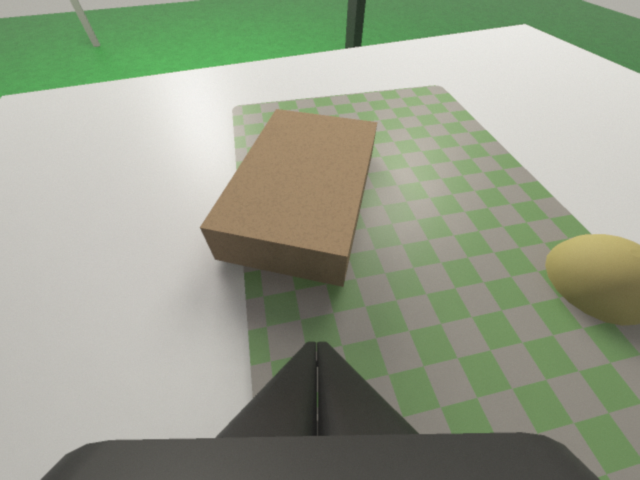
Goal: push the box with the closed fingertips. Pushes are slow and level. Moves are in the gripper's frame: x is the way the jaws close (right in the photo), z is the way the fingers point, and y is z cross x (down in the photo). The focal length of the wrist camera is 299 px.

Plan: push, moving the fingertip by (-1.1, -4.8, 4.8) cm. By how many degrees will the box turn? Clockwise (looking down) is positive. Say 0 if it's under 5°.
0

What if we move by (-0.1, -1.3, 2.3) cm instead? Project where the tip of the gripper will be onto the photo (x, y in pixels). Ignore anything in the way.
(314, 304)

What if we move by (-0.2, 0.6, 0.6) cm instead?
(312, 349)

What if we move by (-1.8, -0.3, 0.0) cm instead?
(280, 340)

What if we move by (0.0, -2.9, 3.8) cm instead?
(316, 272)
